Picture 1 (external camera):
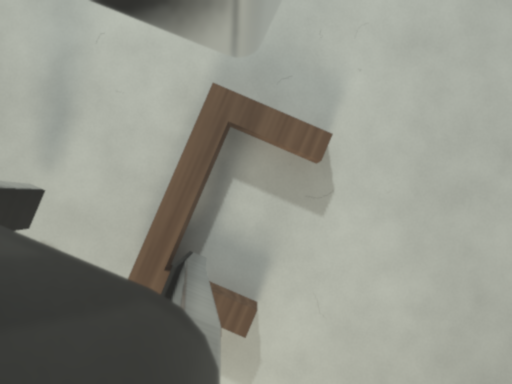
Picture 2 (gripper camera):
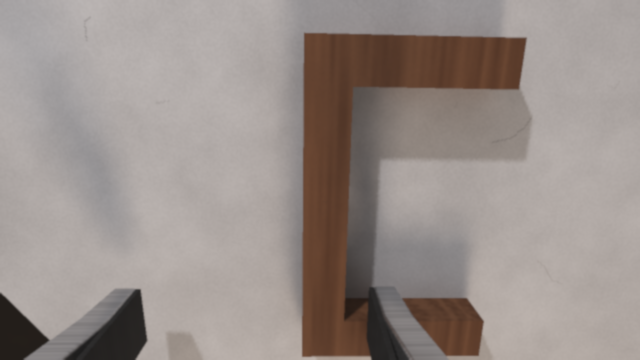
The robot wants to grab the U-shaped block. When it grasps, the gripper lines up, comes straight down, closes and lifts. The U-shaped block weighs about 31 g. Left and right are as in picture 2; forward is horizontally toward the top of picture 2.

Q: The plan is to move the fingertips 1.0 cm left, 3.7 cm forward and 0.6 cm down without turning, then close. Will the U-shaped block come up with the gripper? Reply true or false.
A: false
